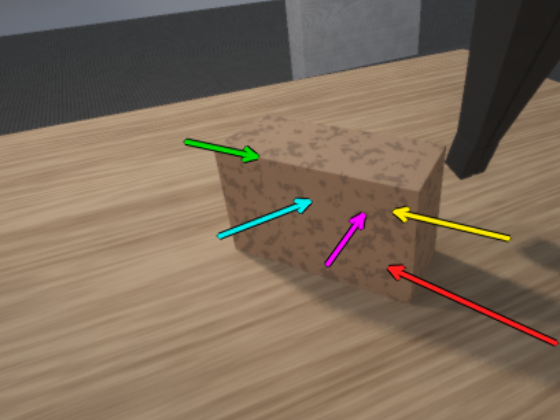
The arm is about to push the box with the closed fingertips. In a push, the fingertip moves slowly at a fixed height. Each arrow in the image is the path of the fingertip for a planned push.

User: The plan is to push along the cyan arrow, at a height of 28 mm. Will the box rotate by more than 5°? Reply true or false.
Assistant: true
